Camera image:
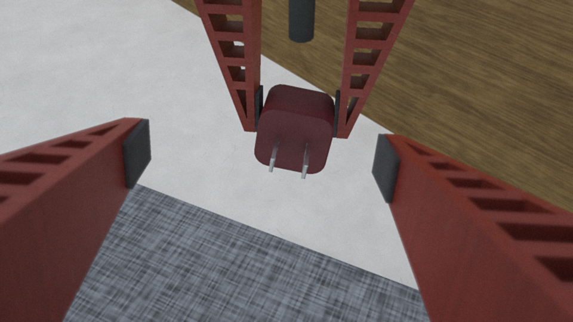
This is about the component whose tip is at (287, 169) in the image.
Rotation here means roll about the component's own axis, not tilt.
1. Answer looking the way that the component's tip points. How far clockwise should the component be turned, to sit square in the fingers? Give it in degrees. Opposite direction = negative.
8
